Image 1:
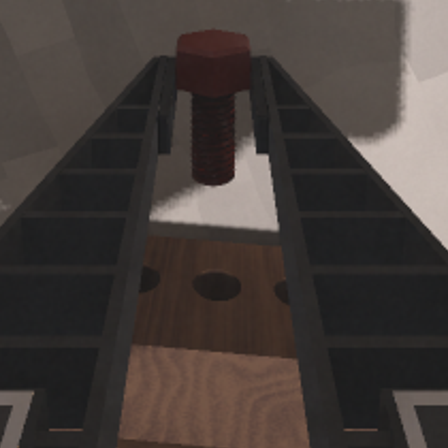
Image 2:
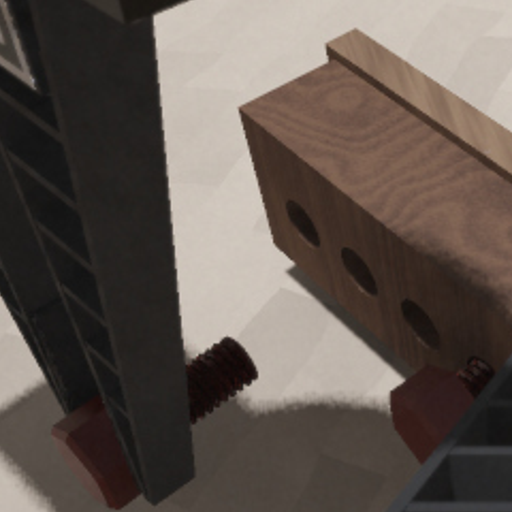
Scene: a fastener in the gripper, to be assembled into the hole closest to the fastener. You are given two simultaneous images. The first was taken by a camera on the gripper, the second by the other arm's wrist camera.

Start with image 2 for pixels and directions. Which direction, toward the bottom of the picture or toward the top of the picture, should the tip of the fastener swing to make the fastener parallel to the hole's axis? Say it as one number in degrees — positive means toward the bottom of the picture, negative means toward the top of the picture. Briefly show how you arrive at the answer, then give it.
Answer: Tip at [241, 357]
30 mm back along its center line: [90, 464]
If it were straight, that would be at [84, 457]
The difference has a component of 8.8 px toward the bottom of the picture
At about 6.07 px/mm, that's 8.8 / 6.07 = 1.4 mm
Its back end leans asin(1.4 / 30) = 3° that way, so its tip points toward the top of the picture
Final answer: 3
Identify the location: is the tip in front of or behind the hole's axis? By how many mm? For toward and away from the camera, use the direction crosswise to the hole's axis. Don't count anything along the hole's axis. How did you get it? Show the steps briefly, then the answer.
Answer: Image 2: tip at [241, 357], hole at [359, 272]
Image 1: tip at [213, 175], hole at [217, 284]
Let g be the gap along the axis, d the offset away from image 2's camera, and s the offset downward in image 2
s ≈ 1.7 mm
In image 2 it looks 25.4 mm out along the axis: 0.94 g + 0.34 d = 25.4
In image 1 it looks -2.9 mm across the axis (right is positive): 0.63 d - 0.77 s = -2.9
Solving: g = 27.9 mm, d = -2.5 mm
Final answer: in front, 2.5 mm
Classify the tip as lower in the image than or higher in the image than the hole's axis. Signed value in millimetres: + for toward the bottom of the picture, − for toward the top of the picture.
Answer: 1.7
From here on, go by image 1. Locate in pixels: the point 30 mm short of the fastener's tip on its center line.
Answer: [213, 47]
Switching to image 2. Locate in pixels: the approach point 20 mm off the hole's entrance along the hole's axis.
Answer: [271, 328]
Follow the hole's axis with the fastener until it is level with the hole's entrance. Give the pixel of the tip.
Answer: [367, 277]
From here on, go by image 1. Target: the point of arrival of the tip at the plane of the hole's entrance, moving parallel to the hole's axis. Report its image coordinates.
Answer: [204, 285]
